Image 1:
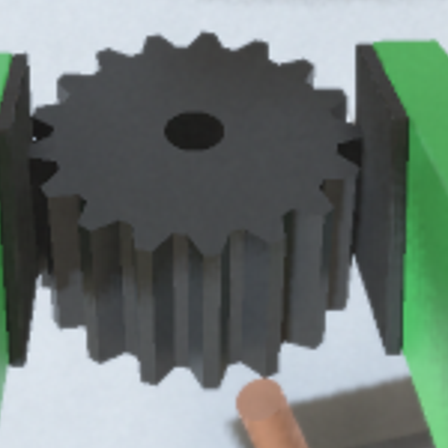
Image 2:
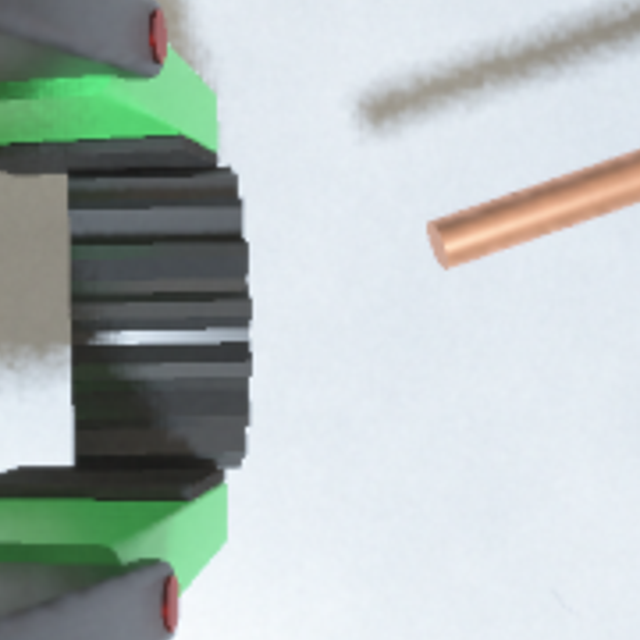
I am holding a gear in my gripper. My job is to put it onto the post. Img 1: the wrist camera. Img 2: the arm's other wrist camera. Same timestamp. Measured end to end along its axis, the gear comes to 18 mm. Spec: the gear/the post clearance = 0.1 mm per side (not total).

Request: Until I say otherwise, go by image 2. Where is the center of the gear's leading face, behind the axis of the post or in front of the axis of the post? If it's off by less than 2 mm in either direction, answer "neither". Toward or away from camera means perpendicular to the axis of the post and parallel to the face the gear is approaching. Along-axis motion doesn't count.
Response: neither
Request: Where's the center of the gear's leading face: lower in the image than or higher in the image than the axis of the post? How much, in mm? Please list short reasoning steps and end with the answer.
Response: Leading end at (234, 316), post at (437, 245)
Gap along the axis ≈ 23.9 mm
Pushed straight on, it lands at (437, 246)
Its miss has a component of 0.3 px toward the bottom of the picture
Scale that way ≈ 9.07 px/mm
Offset = 0.3 / 9.07 = 0.0 mm
=> 0.0 mm
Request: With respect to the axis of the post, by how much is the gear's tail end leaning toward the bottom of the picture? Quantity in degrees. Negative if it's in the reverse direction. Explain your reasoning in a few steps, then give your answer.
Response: Leading end at (234, 316)
10 mm back along its center line: (143, 318)
If it were straight, that would be at (148, 346)
The difference has a component of 27.9 px toward the top of the picture
At about 9.13 px/mm, that's 27.9 / 9.13 = 3.1 mm
Its tail end leans asin(3.1 / 10) = 18° that way, so its leading end points toward the bottom of the picture
=> -18
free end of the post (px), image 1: (259, 399)
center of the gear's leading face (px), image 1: (195, 260)
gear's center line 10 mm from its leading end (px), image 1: (194, 191)
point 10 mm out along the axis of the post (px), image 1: (234, 344)
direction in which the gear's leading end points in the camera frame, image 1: [0.03, 0.84, 0.54]
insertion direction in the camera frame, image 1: [0.33, 0.80, 0.51]
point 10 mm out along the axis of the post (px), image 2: (352, 275)
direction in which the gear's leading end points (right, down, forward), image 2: [1.00, -0.02, 0.03]
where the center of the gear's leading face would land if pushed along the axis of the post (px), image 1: (259, 398)
